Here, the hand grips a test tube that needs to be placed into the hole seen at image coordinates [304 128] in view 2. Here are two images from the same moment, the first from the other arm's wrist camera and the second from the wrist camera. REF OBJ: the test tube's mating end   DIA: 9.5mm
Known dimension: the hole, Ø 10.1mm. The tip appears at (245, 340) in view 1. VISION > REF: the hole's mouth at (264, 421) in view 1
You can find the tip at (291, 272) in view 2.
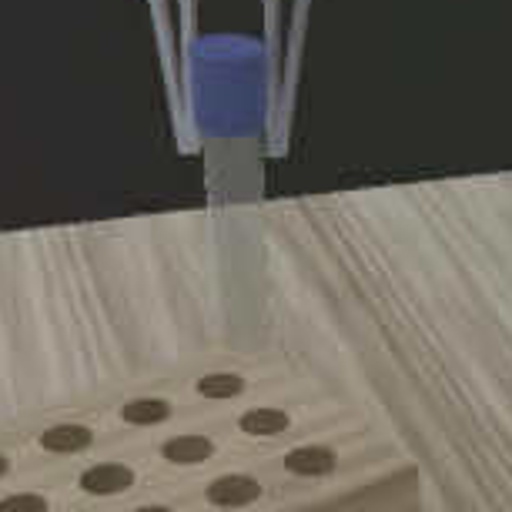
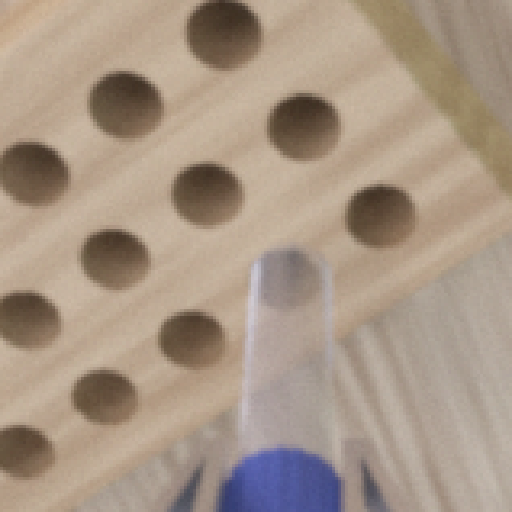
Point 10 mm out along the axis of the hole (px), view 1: (260, 377)
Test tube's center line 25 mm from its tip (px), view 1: (237, 210)
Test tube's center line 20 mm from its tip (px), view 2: (288, 370)
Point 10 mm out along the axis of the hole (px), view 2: (301, 162)
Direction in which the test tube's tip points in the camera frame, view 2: [0.01, -0.48, 0.88]
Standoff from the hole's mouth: 22.6 mm
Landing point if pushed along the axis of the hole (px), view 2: (298, 184)
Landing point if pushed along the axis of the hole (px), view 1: (254, 445)

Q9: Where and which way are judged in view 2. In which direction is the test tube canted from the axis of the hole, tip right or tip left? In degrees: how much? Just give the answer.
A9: 1 deg left

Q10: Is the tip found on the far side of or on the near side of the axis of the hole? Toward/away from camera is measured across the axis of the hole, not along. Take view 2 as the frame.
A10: Far side

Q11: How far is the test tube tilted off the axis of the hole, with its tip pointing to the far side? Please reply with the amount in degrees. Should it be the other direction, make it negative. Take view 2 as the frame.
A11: -1
